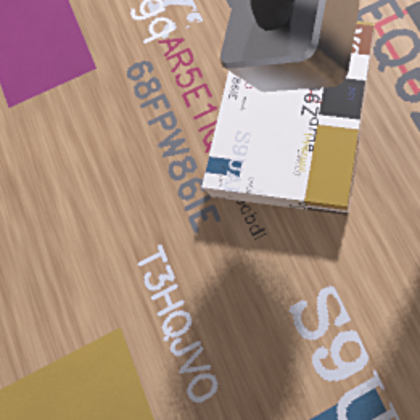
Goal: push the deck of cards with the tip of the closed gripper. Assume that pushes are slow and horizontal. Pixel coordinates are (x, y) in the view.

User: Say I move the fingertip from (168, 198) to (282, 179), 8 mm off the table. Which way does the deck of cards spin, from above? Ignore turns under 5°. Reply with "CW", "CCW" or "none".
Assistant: CCW
